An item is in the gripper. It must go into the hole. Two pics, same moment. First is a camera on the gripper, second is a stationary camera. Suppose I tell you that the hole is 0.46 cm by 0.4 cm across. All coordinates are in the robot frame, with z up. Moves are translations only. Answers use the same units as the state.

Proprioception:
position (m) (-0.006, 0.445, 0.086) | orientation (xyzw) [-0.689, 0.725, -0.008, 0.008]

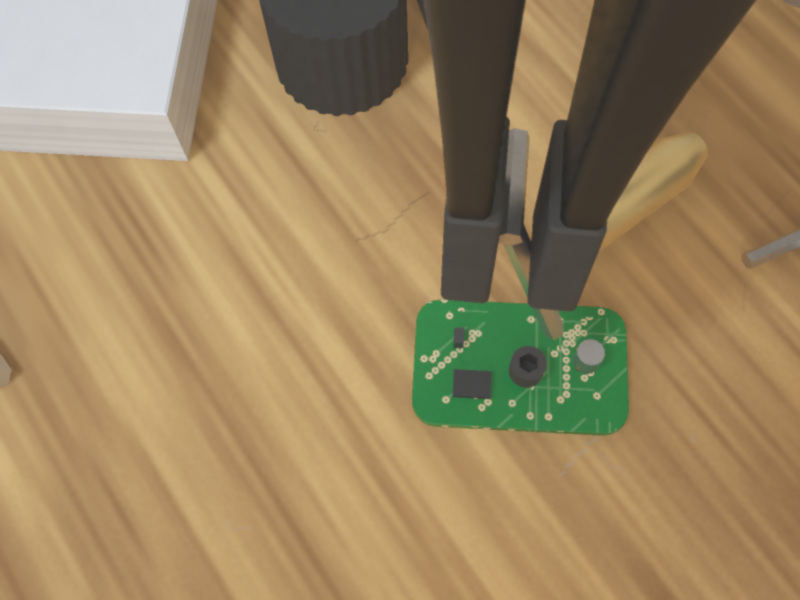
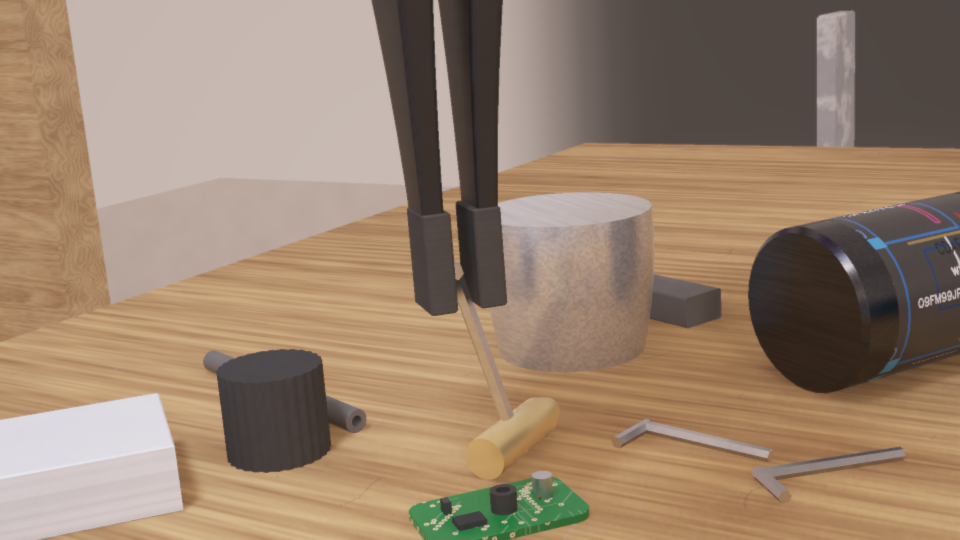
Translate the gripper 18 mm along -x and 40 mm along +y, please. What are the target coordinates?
(-0.024, 0.485, 0.086)

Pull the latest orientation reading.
[-0.689, 0.725, -0.008, 0.008]
